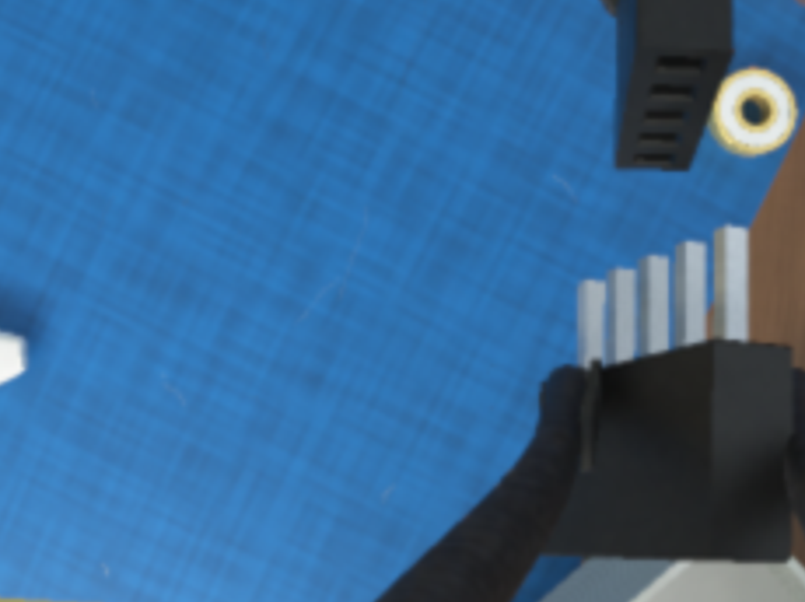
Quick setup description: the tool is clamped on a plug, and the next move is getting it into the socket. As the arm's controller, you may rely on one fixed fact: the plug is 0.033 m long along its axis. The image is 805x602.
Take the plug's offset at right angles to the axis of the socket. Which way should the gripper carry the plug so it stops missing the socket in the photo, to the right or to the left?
It should carry it to the right.
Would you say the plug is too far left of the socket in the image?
Yes
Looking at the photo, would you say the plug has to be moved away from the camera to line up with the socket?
No
